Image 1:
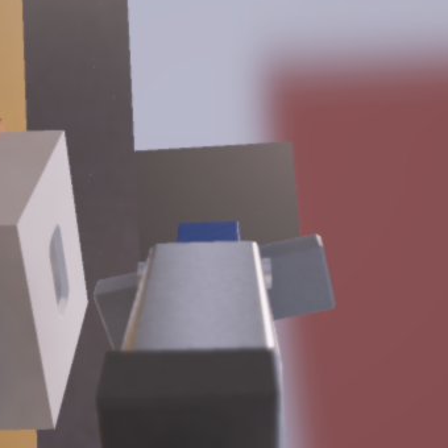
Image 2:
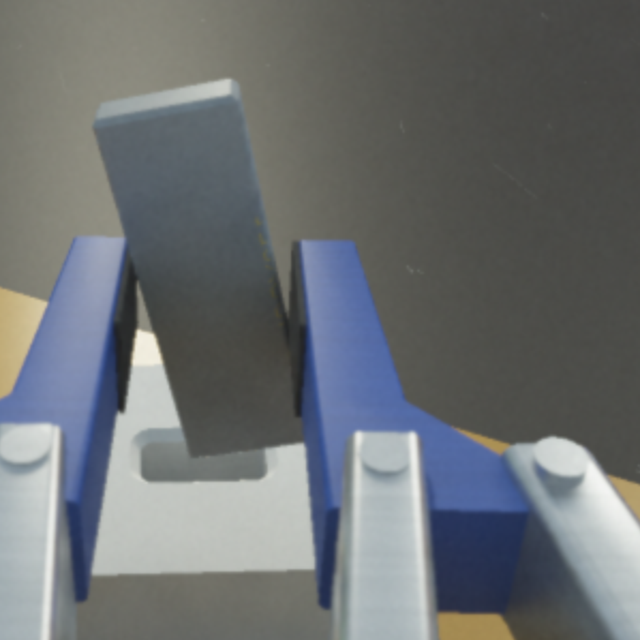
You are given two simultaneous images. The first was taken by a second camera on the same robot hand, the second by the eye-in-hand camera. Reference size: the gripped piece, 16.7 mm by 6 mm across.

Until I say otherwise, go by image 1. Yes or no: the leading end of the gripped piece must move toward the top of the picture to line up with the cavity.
Yes
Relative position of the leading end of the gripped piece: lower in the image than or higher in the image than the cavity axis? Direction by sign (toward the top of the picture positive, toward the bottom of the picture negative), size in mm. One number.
-10.7
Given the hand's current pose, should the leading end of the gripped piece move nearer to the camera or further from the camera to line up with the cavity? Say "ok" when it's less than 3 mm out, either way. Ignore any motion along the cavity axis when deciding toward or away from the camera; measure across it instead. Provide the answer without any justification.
Further
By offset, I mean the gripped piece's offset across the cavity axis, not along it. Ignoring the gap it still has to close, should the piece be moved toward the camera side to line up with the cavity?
No
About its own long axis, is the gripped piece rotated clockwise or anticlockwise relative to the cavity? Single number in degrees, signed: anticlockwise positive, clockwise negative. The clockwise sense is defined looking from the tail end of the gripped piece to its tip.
-4
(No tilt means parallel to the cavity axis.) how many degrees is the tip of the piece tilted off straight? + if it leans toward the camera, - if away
-7°
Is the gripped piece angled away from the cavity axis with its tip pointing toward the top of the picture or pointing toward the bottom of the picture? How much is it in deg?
10° down
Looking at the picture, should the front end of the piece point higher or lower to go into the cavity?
higher
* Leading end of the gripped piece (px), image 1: (104, 317)
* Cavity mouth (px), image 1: (59, 271)
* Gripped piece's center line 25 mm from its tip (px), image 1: (210, 295)
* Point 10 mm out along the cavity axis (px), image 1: (101, 270)
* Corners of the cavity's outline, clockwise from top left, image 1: (58, 227), (68, 292), (61, 316), (50, 248)
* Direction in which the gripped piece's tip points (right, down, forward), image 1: [-0.97, 0.22, 0.08]
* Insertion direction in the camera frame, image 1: [-1.00, 0.03, 0.01]
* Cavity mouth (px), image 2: (203, 453)
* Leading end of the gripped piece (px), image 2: (249, 439)
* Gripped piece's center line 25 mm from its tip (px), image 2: (213, 292)
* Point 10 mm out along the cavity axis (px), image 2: (203, 403)
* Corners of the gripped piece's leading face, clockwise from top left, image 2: (196, 435), (303, 420), (305, 443), (195, 458)
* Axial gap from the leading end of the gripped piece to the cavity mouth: 11.5 mm
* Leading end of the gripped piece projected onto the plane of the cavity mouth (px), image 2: (247, 499)
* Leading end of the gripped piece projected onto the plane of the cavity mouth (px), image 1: (54, 318)
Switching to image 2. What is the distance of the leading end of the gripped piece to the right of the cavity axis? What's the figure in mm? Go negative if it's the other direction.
+6.7
